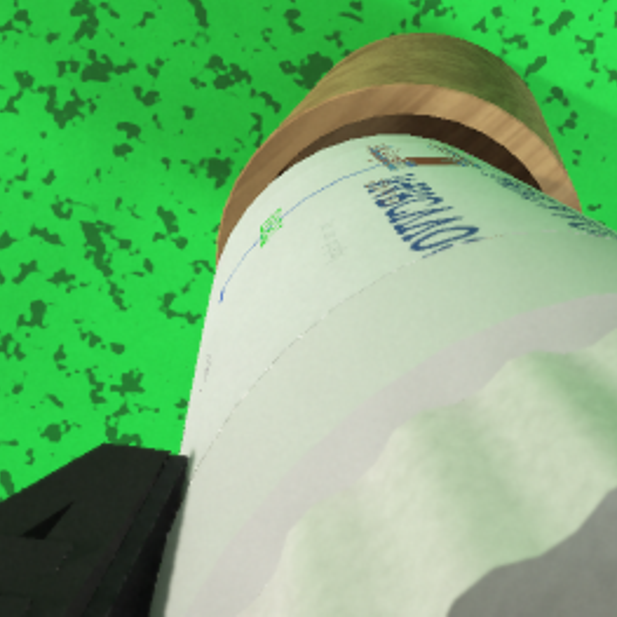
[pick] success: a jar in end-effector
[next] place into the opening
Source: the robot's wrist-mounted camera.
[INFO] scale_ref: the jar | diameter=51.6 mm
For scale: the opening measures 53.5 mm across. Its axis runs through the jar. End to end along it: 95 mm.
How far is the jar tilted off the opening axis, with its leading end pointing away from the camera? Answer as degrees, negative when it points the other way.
11
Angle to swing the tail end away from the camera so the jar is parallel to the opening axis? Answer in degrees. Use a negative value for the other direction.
11
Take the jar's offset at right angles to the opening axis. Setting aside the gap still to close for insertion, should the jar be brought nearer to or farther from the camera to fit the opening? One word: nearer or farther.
nearer
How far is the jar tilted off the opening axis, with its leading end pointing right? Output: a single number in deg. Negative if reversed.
-13
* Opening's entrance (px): [406, 264]
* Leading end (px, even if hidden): [384, 293]
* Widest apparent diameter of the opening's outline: 313 px
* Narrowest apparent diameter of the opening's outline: 288 px
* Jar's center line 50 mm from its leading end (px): [465, 454]
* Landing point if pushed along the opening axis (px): [389, 268]
